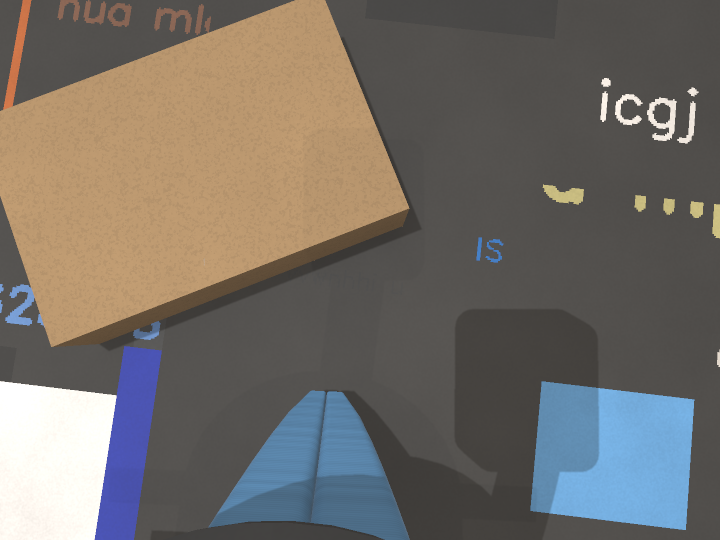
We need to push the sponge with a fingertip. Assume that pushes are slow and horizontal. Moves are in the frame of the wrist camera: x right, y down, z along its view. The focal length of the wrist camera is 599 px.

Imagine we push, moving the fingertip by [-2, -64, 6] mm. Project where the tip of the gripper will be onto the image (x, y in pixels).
[321, 191]

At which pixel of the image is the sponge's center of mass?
[203, 177]

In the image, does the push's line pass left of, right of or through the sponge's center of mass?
Right of it

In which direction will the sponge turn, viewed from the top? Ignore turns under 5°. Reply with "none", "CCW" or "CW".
CCW
